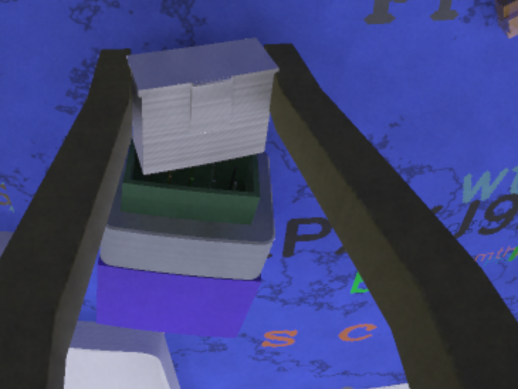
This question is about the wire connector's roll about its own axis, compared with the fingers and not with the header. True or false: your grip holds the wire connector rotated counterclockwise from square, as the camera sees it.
True
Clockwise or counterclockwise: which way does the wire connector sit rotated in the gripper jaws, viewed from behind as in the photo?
Counterclockwise
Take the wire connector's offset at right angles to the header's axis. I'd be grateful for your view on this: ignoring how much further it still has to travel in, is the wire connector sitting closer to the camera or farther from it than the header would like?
farther
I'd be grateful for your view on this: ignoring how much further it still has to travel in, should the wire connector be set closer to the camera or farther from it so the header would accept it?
closer
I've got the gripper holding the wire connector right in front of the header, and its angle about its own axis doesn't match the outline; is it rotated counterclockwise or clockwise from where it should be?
It's rotated 18° counterclockwise from where it should be.
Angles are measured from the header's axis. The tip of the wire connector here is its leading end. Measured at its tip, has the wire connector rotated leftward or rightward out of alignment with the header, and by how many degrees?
Rightward, 5°
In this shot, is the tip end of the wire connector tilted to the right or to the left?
It's tilted to the right.
